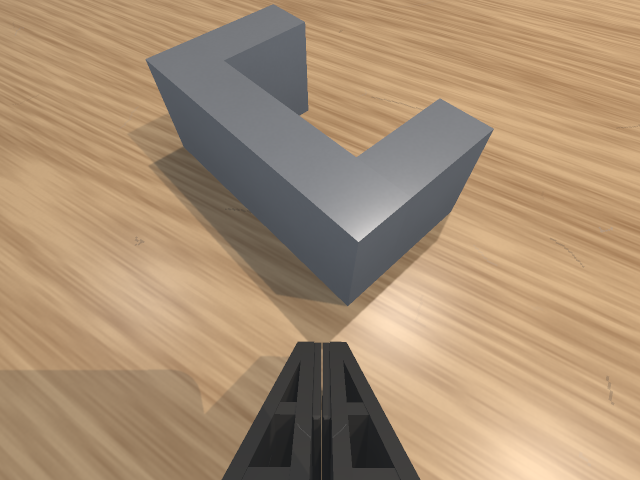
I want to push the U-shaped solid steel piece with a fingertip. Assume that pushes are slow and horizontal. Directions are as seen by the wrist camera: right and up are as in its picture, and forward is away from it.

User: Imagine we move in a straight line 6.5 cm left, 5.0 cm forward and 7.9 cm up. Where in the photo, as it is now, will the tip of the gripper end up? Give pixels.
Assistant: (138, 97)

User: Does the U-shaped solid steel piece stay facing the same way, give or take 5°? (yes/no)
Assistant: yes
